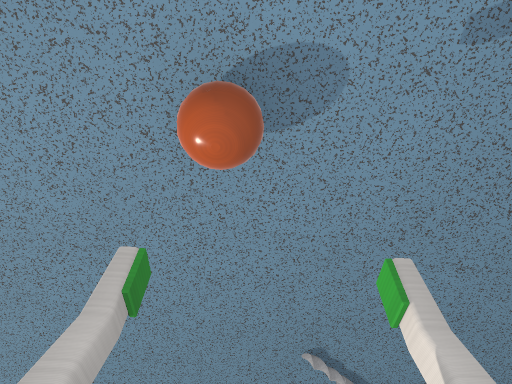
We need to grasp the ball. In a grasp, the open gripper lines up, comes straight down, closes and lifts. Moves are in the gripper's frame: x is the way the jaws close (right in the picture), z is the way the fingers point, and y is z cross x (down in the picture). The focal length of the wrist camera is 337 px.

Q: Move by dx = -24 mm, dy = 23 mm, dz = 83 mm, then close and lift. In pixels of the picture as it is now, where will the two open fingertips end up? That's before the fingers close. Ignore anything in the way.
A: [153, 179] and [292, 185]

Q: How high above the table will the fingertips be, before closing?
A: 26 mm

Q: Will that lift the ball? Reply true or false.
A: false

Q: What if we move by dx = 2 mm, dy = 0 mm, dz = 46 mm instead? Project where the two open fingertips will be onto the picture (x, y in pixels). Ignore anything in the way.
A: [180, 186] and [356, 194]

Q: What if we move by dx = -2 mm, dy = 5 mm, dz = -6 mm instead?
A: [141, 282] and [376, 292]

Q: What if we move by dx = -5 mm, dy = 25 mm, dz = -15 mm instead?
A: [134, 338] and [360, 347]

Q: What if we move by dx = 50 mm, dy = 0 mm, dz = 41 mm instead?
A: [284, 196] and [463, 204]

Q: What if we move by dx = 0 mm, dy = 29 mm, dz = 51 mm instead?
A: [184, 225] and [339, 231]

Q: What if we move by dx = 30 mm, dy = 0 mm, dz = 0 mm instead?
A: [235, 263] and [464, 272]

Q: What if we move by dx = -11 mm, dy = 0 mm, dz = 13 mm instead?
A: [129, 234] and [341, 243]
